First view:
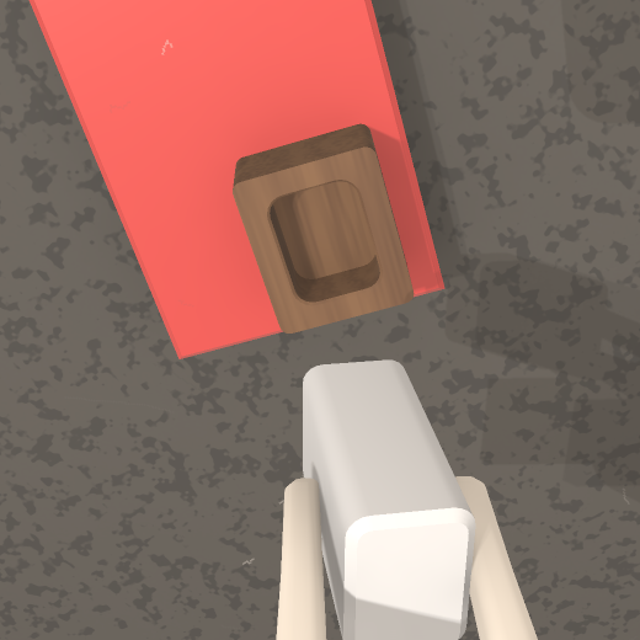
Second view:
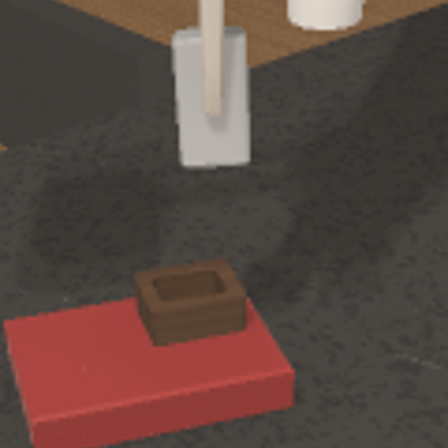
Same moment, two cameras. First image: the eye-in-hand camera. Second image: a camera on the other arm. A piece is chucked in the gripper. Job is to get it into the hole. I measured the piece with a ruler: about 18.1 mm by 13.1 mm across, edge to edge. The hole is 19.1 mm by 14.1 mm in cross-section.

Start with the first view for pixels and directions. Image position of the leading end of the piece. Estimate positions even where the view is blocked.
[352, 420]
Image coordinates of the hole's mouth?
[325, 244]
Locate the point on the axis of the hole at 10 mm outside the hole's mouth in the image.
[328, 273]
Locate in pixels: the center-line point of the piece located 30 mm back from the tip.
[405, 577]
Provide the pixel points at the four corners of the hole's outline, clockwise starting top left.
[264, 202], [353, 177], [384, 285], [300, 307]
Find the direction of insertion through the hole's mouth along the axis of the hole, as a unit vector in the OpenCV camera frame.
[-0.03, -0.47, 0.88]
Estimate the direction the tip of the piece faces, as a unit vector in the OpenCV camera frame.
[-0.15, -0.43, 0.89]
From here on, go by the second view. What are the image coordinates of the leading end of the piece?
[216, 159]
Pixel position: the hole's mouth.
[189, 284]
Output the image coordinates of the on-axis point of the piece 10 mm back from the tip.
[213, 121]
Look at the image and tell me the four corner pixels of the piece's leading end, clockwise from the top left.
[185, 155], [246, 151], [247, 164], [185, 168]
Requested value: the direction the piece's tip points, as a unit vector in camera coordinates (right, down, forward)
[0.06, 0.86, 0.51]
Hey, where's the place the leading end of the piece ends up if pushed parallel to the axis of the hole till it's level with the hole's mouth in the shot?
[217, 280]
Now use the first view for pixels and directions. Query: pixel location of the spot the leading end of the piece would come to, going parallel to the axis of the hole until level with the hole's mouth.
[338, 290]
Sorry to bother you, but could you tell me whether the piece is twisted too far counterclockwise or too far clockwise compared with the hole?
Clockwise
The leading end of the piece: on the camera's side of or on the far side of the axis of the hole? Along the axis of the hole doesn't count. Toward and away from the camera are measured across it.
Far side
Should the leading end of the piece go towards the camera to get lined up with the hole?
Yes
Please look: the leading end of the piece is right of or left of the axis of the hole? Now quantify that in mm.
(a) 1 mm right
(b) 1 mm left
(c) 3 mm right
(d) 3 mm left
a
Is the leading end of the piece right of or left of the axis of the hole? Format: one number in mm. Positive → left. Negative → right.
-1
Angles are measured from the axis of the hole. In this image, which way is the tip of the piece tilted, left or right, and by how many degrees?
Left, 7.2 degrees
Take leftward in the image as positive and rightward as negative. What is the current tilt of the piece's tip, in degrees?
7.2°
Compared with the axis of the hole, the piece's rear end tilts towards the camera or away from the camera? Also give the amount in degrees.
Towards, 1.6°
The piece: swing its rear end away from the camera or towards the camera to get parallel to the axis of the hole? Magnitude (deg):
Away, 1.6°
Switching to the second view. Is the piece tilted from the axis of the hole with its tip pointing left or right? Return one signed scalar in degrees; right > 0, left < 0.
2.2
